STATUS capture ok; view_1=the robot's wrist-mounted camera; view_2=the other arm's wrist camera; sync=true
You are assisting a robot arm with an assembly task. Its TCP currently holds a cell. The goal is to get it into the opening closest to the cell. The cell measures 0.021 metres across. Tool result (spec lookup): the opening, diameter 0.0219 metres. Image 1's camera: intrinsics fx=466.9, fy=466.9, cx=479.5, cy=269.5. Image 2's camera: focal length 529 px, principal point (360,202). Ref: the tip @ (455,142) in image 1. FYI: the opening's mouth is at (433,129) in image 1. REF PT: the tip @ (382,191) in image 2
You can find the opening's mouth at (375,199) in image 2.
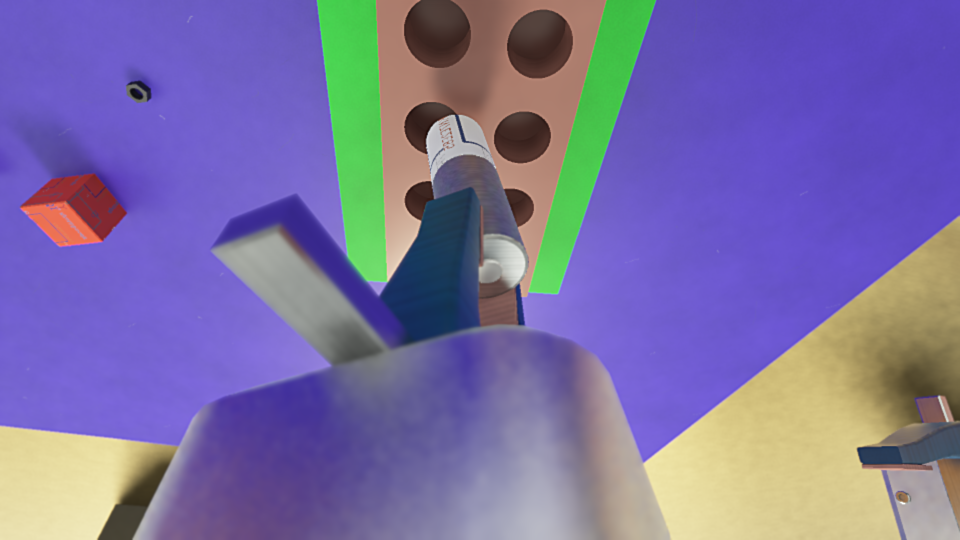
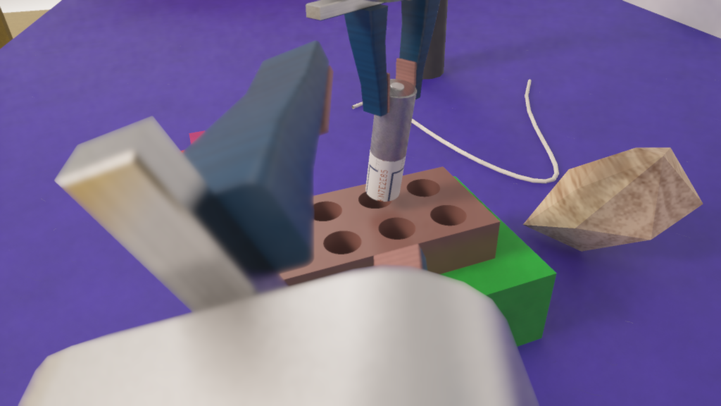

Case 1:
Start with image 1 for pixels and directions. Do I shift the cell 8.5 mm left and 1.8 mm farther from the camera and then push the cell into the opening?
No. Tilt the cell's tail end 8° left and 4° farther from the camera, pivoting on its tip. Then make that move, and slide it straight in.
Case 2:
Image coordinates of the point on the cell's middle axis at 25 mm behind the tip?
(464,177)
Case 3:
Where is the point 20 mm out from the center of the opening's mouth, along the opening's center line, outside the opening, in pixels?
(429,157)
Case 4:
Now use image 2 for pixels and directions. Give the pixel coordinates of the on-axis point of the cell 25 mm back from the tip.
(387,157)
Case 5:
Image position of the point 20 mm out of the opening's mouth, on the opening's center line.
(374,171)
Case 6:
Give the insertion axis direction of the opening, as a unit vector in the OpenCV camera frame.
[0.03, 0.83, 0.56]
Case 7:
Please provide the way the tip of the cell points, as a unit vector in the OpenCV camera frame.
[-0.08, 0.77, 0.64]
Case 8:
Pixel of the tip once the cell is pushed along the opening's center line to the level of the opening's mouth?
(382,205)
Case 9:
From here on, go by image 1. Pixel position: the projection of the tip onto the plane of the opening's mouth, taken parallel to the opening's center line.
(456,128)
